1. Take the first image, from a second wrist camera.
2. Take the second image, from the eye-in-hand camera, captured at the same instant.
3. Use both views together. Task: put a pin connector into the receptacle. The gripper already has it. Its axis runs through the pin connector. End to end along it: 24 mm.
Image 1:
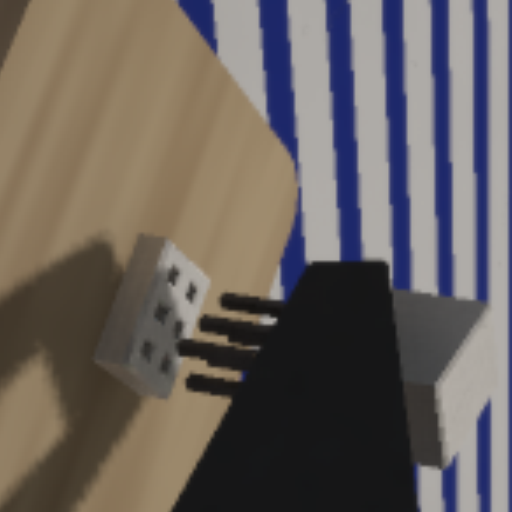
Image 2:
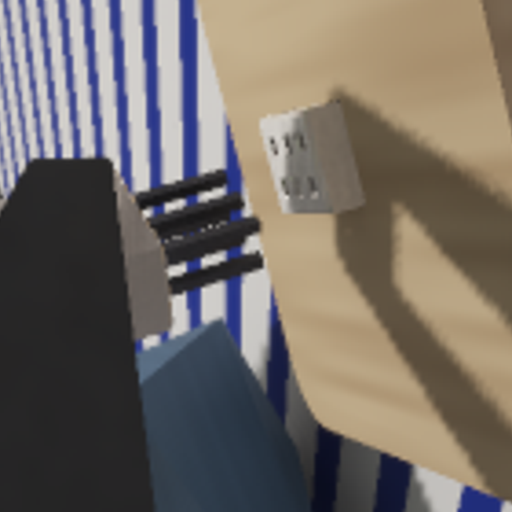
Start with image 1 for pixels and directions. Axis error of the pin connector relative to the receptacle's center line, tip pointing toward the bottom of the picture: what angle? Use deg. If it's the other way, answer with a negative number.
0

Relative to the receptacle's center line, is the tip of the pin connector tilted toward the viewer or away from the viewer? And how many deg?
0°

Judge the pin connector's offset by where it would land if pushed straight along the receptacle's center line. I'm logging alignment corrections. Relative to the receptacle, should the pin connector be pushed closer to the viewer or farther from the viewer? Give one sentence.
It should be pushed farther from the viewer.

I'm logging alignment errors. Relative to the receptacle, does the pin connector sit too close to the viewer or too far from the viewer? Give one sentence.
It sits too close to the viewer.

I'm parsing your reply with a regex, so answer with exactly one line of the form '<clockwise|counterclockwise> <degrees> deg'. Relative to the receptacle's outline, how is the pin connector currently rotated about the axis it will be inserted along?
clockwise 33 deg

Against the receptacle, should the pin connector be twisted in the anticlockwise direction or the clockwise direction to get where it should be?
anticlockwise

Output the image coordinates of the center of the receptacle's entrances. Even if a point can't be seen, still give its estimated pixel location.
(170, 321)

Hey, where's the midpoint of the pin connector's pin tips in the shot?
(206, 340)

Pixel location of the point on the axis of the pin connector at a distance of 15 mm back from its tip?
(367, 367)

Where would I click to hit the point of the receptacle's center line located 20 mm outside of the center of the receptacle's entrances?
(377, 357)

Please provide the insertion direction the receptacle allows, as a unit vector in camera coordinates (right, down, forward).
[-0.93, -0.17, 0.32]

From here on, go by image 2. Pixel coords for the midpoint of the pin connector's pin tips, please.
(243, 217)

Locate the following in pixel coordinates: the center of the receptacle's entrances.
(291, 165)

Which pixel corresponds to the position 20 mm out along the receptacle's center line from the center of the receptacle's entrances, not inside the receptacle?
(58, 233)

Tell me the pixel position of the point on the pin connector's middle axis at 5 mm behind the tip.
(184, 235)

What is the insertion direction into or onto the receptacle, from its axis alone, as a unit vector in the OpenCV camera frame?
[0.93, -0.29, 0.25]

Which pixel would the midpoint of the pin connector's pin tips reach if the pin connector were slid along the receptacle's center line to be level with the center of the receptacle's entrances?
(308, 198)

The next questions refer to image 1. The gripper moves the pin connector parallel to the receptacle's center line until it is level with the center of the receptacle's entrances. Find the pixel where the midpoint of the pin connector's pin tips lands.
(148, 330)
